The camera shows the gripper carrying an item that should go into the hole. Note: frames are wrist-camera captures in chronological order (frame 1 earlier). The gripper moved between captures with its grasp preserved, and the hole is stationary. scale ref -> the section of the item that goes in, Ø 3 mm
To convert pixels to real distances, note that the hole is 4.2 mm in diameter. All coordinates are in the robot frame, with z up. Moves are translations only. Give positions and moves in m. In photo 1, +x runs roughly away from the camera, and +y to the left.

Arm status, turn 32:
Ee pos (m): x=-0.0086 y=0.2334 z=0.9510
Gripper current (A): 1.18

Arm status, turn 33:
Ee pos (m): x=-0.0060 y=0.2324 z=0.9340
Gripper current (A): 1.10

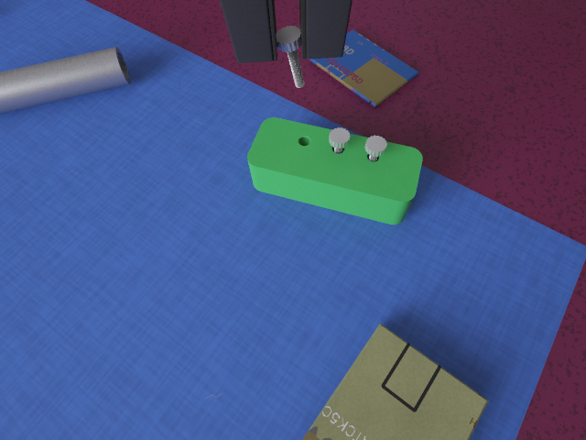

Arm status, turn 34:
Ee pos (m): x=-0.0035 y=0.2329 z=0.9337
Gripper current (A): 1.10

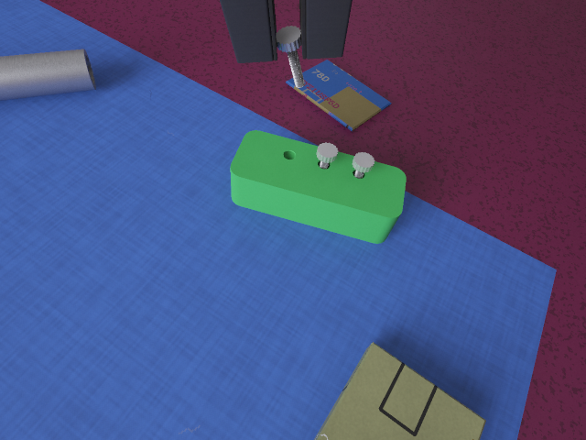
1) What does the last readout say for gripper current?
1.10 A
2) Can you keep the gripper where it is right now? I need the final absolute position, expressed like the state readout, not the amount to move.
x=-0.0035 y=0.2329 z=0.9337
